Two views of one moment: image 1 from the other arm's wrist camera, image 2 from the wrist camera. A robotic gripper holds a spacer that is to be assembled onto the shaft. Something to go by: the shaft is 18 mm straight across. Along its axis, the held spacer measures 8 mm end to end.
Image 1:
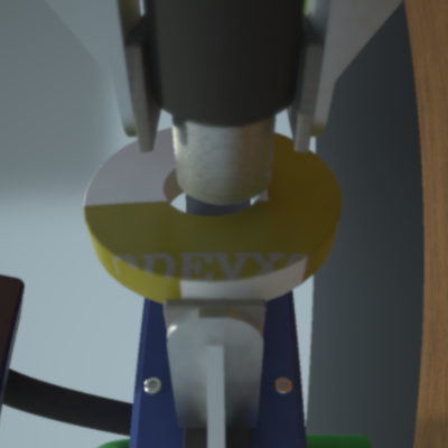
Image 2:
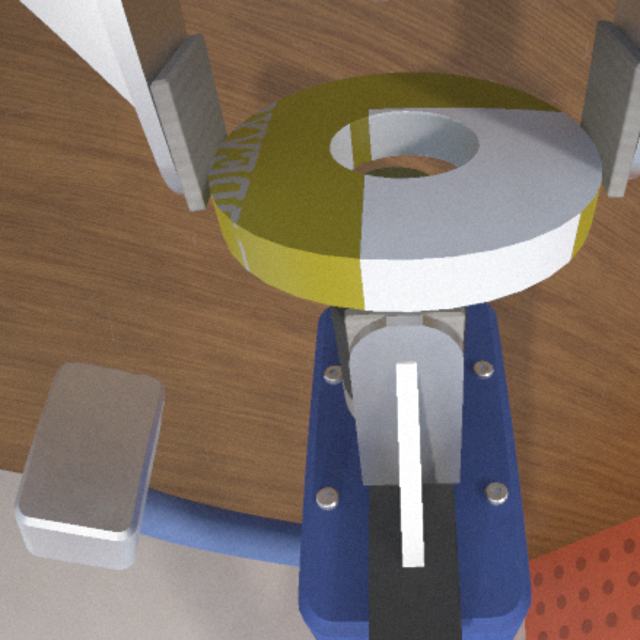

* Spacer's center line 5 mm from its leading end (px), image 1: (212, 203)
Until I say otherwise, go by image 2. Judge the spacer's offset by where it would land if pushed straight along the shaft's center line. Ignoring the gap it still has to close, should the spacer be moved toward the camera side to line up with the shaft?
No
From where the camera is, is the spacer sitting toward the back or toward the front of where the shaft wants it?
front
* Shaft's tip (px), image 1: (223, 183)
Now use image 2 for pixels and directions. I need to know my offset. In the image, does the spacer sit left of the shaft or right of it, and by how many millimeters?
Right of it, 1.8 mm
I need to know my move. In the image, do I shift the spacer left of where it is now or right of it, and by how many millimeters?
Left of it, 1.8 mm
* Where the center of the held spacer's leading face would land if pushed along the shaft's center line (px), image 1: (212, 177)
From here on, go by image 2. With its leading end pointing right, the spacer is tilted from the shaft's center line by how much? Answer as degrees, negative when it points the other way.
0
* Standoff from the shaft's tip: 1.8 mm
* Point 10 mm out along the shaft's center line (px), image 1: (223, 219)
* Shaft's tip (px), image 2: (393, 190)
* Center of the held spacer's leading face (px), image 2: (405, 188)
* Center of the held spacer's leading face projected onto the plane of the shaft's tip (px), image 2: (406, 198)
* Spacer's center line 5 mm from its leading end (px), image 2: (404, 159)
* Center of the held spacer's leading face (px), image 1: (212, 184)
